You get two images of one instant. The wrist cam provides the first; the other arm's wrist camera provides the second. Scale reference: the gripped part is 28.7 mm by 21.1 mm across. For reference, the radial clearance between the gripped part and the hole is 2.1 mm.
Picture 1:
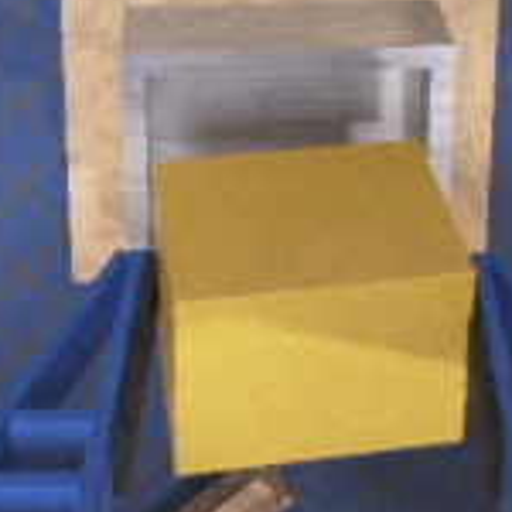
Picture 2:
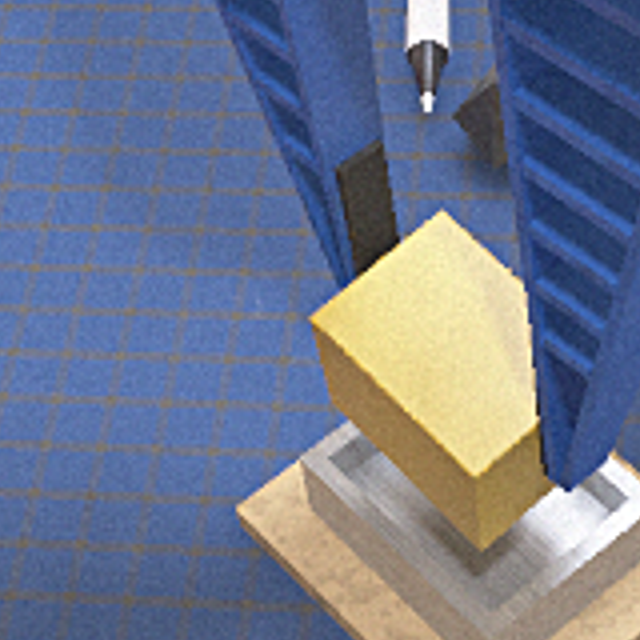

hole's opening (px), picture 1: [288, 169]
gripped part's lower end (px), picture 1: [285, 229]
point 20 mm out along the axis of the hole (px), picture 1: [301, 266]
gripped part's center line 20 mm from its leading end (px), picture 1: [319, 359]
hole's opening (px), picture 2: [477, 478]
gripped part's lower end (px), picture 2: [466, 424]
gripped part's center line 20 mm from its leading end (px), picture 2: [459, 348]
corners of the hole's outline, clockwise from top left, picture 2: [327, 458], [464, 355], [631, 499], [490, 614]
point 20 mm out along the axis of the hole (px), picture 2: [472, 390]
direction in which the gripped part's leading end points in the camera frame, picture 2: [0.08, 0.38, 0.92]
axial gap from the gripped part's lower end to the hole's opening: 12.1 mm
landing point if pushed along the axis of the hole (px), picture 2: [468, 475]
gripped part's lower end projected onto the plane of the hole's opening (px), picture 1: [279, 173]

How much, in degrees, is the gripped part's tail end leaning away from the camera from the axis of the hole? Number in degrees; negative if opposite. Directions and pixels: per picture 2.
-9

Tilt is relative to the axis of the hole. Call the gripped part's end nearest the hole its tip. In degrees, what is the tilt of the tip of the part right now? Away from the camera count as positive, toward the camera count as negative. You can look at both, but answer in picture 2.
+9°

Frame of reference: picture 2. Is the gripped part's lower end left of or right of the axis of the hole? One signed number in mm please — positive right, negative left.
-1.1

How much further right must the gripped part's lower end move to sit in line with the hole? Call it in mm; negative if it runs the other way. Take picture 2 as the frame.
+1.1

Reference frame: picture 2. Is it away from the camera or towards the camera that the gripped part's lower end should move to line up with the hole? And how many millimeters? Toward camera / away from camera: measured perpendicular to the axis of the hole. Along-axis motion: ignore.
towards, 0.5 mm
